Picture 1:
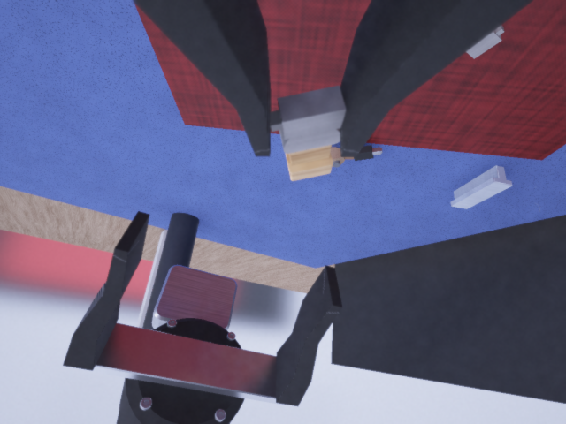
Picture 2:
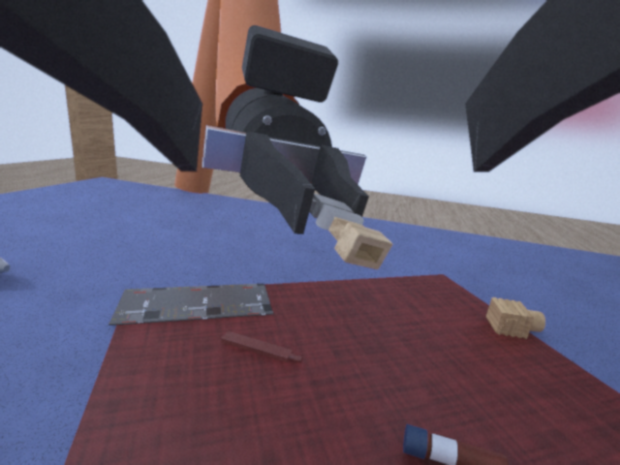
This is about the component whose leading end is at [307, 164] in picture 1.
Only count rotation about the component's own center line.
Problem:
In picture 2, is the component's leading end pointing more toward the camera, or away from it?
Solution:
toward

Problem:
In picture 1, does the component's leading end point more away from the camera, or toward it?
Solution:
away

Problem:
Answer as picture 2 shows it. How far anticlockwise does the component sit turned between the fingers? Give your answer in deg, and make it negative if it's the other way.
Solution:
-11
